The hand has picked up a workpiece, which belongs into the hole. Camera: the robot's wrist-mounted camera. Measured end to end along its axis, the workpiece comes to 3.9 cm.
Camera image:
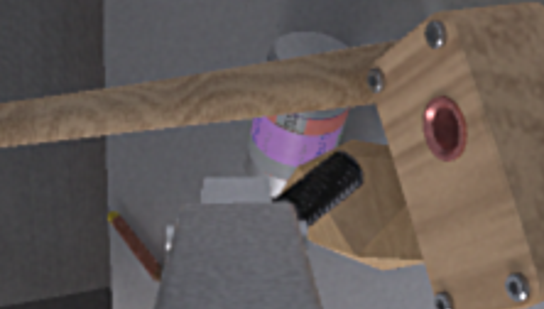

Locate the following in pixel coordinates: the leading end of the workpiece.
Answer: (349, 167)
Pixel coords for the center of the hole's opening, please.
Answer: (442, 129)
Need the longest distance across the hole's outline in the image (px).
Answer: 46 px
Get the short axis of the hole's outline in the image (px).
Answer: 28 px
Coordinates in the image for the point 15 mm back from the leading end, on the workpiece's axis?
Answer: (301, 205)
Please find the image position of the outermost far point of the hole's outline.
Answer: (429, 132)
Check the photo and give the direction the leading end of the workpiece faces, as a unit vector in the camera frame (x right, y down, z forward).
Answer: [0.74, -0.45, 0.49]
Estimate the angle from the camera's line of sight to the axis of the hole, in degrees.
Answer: 53°
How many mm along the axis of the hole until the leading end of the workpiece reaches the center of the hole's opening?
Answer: 26.1 mm
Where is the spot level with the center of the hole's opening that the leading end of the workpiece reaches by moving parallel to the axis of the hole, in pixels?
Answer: (441, 147)
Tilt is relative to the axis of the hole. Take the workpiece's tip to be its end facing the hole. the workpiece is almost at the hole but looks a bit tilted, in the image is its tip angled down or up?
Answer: its tip is angled up.
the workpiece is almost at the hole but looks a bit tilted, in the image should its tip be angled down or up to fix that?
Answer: its tip should be angled down.
